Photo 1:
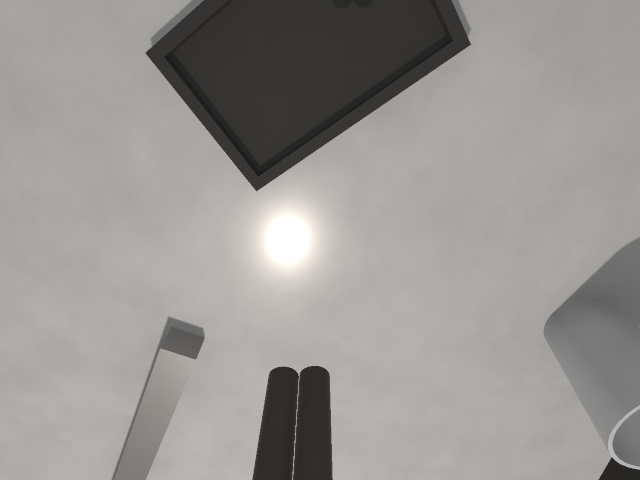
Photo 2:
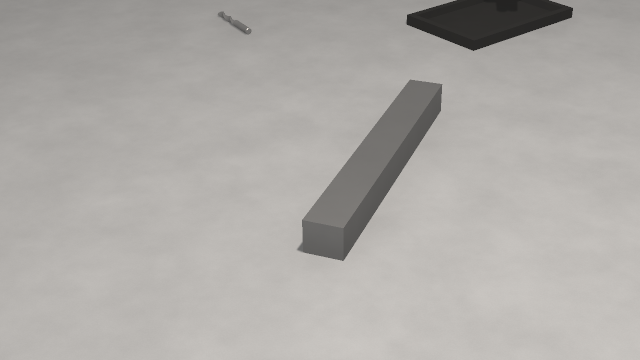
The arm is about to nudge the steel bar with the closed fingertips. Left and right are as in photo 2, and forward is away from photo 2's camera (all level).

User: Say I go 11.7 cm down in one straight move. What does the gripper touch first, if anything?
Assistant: Nothing
